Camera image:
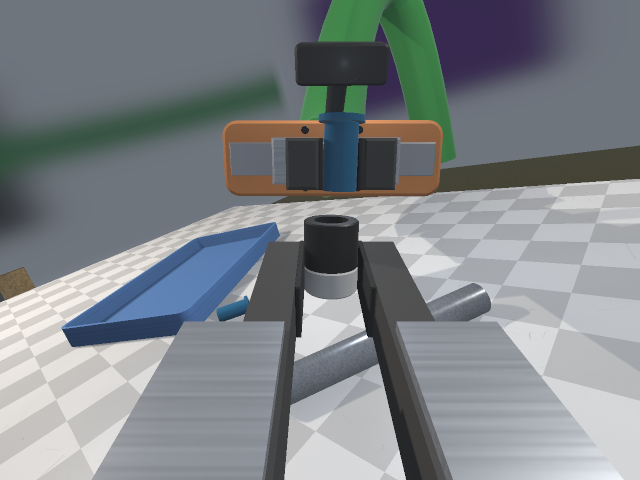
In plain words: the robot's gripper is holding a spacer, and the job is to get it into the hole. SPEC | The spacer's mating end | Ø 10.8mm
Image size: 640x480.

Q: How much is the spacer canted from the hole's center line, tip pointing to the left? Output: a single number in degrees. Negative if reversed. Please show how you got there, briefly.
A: Tip at [339, 190]
20 mm back along its center line: [341, 126]
If it were straight, that would be at [340, 126]
The difference has a component of 1.3 px to the right
At about 3.23 px/mm, that's 1.3 / 3.23 = 0.4 mm
Its rear end leans asin(0.4 / 20) = 1° that way, so its tip points to the left
Answer: 1
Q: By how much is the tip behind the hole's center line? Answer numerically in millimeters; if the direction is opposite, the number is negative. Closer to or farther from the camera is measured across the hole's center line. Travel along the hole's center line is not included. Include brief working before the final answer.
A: Tip at [339, 190], hole at [331, 219]
Gap along the axis ≈ 9.0 mm
Pushed straight in, it lands at [338, 217]
Its miss has a component of 2.0 px away from the viewer
Scale that way ≈ 0.63 px/mm
Offset = 2.0 / 0.63 = 3.2 mm
Answer: 3.2
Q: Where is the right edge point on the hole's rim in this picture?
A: [348, 219]
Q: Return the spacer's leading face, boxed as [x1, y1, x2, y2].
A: [322, 189, 356, 192]
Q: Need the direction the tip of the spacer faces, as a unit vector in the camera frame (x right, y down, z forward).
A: [-0.02, 0.98, 0.20]
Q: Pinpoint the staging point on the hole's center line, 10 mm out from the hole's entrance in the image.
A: [331, 188]
